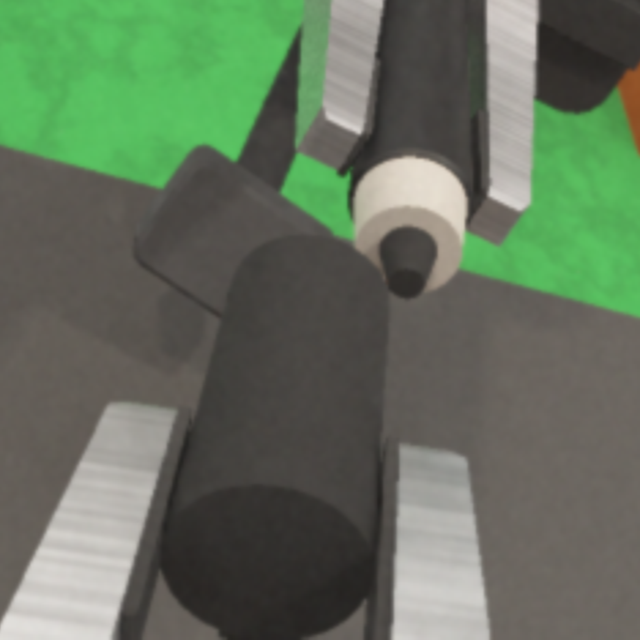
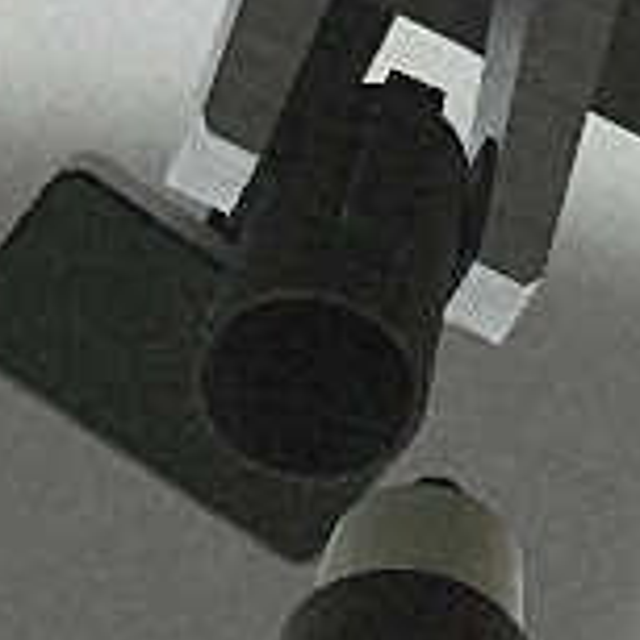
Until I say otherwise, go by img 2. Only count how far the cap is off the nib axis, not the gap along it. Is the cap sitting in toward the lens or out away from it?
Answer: in
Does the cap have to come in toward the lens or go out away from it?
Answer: out
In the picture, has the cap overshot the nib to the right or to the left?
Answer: It has overshot to the left.
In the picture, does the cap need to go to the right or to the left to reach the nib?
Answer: It needs to go to the right.
